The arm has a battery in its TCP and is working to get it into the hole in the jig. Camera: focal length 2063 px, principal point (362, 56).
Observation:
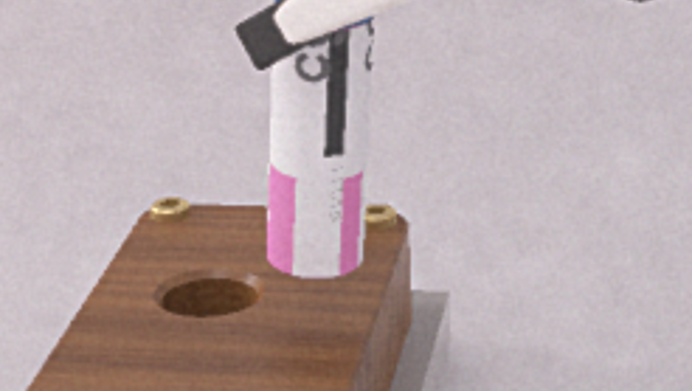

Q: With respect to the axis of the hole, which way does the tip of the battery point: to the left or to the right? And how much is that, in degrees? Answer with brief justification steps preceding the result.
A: Tip at (314, 257)
30 mm back along its center line: (322, 71)
If it were straight, that would be at (305, 67)
The difference has a component of 16.1 px to the right
At about 6.96 px/mm, that's 16.1 / 6.96 = 2.3 mm
Its rear end leans asin(2.3 / 30) = 4° that way, so its tip points to the left
Final answer: Left, 4 degrees
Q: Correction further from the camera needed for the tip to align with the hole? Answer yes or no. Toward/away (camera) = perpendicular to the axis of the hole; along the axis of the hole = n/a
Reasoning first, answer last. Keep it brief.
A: Tip at (314, 257), hole at (209, 292)
Gap along the axis ≈ 8.7 mm
Pushed straight in, it lands at (317, 310)
Its miss has a component of 25.1 px nearer to the camera
Scale that way ≈ 2.87 px/mm
Offset = 25.1 / 2.87 = 8.7 mm
Final answer: Yes
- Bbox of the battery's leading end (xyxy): [266, 235, 362, 280]
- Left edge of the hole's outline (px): (160, 295)
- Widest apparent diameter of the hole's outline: 97 px
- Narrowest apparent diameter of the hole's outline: 42 px
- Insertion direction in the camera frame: [0.04, 0.94, 0.33]
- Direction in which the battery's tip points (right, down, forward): [-0.04, 0.93, 0.37]
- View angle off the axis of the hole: 65 degrees
